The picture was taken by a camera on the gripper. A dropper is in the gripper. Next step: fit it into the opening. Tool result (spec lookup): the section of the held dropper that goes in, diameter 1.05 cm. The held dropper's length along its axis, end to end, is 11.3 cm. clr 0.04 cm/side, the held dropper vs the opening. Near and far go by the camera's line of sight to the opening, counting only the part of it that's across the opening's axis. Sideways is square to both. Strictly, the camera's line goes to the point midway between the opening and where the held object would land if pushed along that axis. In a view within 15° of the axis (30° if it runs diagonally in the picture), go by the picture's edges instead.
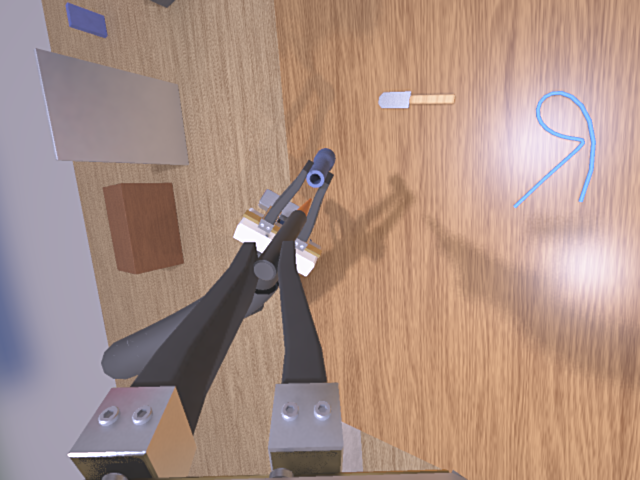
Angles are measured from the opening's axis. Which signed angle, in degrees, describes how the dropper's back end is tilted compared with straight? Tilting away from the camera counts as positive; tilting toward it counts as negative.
-2°
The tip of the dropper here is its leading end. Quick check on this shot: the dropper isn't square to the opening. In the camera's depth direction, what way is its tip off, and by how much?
Away from the camera, 2°
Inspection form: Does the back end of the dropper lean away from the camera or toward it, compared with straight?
The back end leans 2° toward the camera.
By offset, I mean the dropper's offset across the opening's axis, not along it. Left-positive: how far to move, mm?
4 mm
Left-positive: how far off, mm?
-4 mm
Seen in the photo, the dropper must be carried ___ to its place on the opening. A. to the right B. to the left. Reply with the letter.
B
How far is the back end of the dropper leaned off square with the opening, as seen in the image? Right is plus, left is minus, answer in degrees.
-3°
